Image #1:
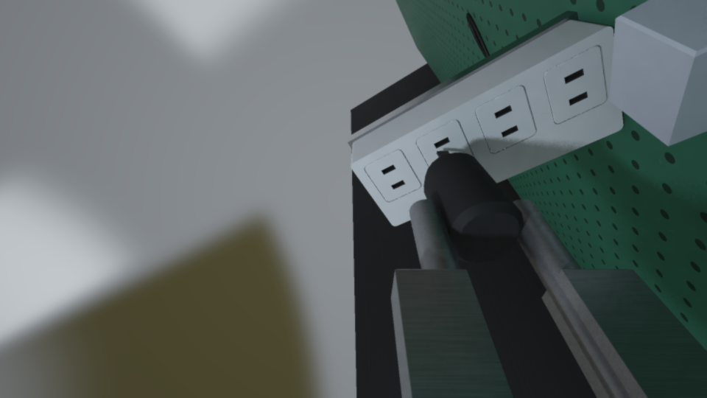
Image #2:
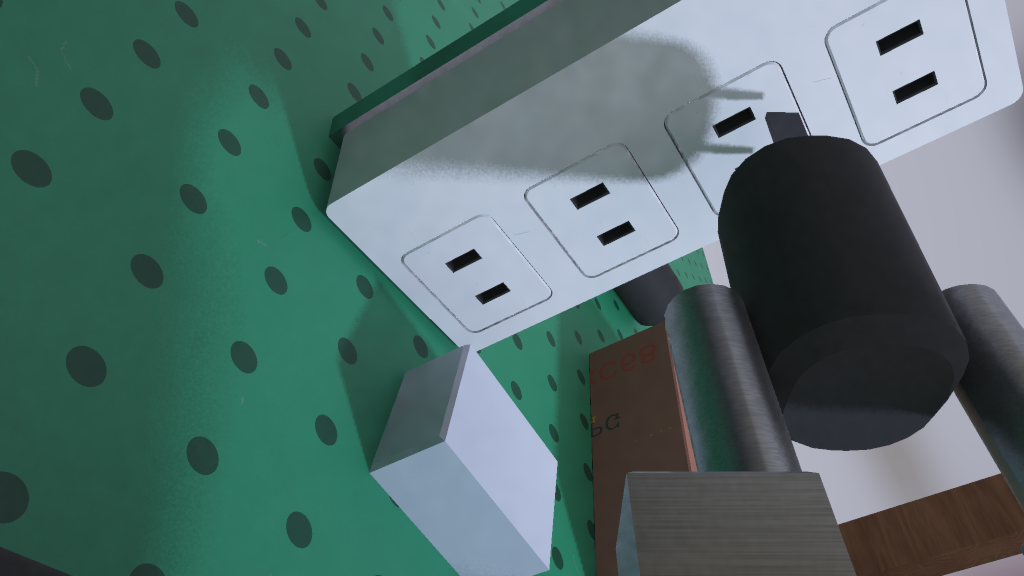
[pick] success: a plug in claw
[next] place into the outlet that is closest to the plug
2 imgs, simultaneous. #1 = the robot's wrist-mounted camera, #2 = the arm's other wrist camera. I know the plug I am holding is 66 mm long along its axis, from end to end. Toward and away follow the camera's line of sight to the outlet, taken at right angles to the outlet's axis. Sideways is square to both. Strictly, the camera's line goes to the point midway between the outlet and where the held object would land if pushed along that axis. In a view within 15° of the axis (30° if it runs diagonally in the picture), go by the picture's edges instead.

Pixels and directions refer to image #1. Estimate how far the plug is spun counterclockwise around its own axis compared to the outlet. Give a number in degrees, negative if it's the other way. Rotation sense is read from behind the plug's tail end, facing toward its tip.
-32
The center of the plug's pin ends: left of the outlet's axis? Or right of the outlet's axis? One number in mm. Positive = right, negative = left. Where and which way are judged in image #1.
-5
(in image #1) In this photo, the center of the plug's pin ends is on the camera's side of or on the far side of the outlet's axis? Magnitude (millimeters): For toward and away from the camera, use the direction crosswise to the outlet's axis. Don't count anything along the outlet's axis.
far side, 2 mm
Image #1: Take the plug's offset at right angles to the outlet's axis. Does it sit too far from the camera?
Yes.
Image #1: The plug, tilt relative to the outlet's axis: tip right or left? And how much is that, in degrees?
left, 4°
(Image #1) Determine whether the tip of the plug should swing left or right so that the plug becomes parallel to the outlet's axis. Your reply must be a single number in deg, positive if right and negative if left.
4
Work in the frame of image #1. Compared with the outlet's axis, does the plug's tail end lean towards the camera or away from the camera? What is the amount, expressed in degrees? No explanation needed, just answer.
0°
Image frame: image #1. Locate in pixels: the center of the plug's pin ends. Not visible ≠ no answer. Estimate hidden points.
(440, 162)
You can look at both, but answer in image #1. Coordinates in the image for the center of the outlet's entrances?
(446, 151)
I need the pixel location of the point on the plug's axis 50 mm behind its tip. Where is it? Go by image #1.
(472, 214)
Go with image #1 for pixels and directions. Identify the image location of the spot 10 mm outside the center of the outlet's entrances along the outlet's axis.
(450, 159)
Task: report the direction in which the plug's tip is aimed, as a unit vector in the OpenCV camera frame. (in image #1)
[-0.03, -0.55, 0.83]
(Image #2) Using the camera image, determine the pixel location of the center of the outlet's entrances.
(745, 144)
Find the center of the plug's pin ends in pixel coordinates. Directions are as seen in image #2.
(773, 141)
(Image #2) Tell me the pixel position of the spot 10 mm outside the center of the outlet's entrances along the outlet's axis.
(757, 171)
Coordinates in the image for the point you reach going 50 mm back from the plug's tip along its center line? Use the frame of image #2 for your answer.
(836, 321)
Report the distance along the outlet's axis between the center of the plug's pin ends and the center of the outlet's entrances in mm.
5 mm
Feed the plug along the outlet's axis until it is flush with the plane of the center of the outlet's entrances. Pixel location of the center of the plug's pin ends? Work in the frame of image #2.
(767, 127)
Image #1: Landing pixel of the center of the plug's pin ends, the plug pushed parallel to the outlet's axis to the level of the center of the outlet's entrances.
(438, 157)
